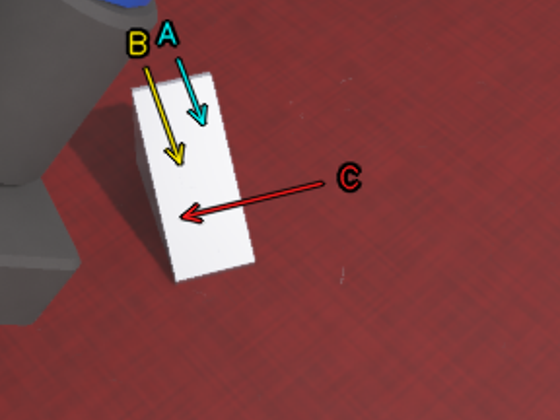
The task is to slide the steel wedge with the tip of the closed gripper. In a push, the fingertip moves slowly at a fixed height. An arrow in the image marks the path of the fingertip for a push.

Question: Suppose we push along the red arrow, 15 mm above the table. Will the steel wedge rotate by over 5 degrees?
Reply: Yes.
